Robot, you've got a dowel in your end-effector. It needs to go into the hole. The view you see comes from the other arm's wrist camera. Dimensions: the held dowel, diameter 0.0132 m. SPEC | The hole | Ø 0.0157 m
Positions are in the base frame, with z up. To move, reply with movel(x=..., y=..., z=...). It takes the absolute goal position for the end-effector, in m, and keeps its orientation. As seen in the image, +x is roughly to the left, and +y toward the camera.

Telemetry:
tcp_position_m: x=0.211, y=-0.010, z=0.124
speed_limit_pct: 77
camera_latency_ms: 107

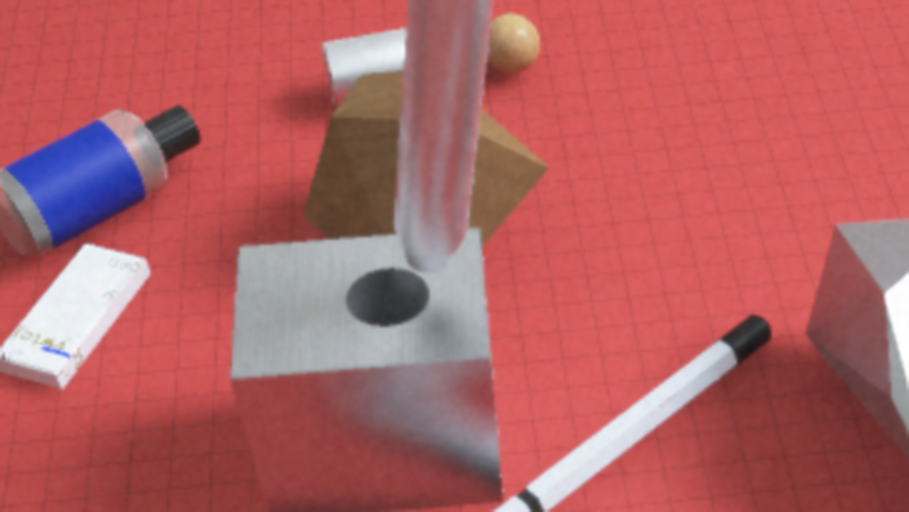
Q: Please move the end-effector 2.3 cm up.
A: movel(x=0.211, y=-0.010, z=0.147)

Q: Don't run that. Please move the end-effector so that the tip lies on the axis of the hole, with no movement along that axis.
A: movel(x=0.219, y=-0.009, z=0.124)
